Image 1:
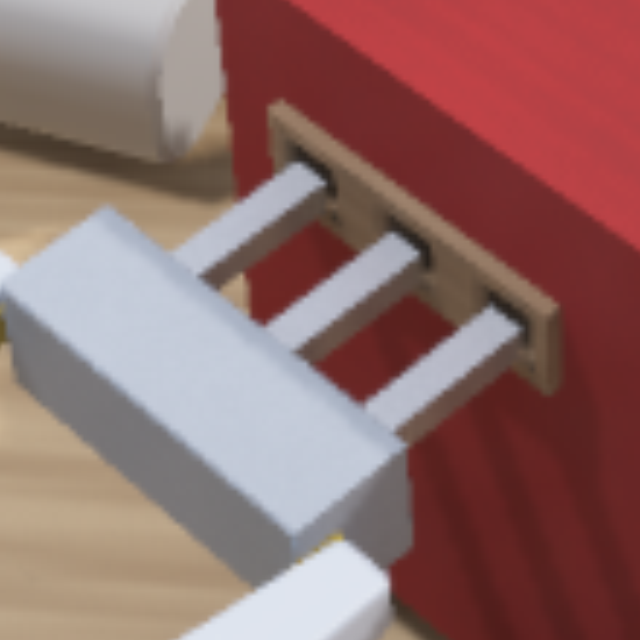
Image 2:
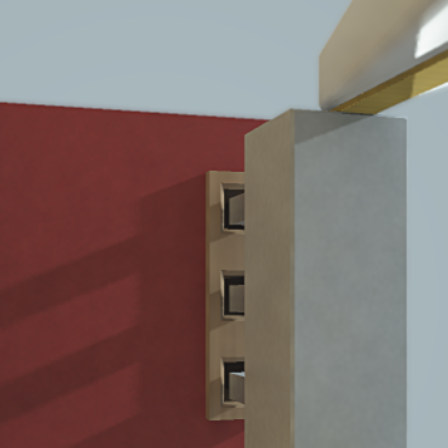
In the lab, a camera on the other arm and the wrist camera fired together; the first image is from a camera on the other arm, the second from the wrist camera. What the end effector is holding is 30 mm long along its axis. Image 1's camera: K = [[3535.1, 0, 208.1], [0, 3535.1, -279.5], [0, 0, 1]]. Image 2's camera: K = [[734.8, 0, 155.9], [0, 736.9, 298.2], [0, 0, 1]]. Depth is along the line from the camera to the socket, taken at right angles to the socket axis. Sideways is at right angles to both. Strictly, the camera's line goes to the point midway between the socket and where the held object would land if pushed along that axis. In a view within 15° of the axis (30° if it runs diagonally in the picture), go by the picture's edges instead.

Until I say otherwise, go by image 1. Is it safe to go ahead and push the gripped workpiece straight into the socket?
Yes. It's lined up and straight, so push it straight in.
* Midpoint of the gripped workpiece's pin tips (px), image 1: (407, 257)
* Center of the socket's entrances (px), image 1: (404, 249)
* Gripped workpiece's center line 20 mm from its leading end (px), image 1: (236, 386)
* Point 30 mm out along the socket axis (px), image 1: (144, 447)
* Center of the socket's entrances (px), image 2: (244, 295)
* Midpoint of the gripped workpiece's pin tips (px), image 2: (241, 298)
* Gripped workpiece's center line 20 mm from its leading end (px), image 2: (306, 298)
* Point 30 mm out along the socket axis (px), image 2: (355, 294)
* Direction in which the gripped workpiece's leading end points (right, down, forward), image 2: [-0.25, 0.00, 0.97]
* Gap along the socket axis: 0.2 mm
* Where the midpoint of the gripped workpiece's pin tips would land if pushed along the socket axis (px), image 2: (241, 298)
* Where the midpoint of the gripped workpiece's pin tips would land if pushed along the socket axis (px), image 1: (408, 256)
